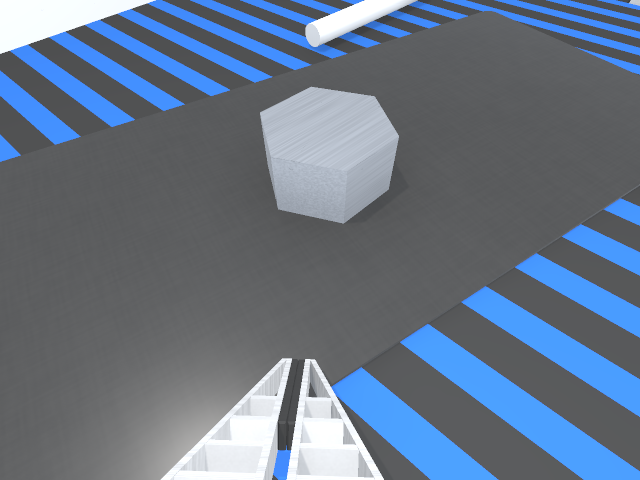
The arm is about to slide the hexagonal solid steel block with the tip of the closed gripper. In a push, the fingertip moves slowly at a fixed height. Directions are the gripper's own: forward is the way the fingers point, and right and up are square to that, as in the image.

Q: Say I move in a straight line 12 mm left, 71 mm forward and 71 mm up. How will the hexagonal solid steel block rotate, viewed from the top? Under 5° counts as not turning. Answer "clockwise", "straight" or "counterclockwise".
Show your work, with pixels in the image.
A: The push goes from (298, 369) to (288, 178).
In the image, it goes mostly up.
The center of mass is at (326, 152). Projected to the push's height, it's at (326, 166).
The push's line passes left of the center of mass.
Pushing up, left of the center of mass, turns it clockwise.
Answer: clockwise
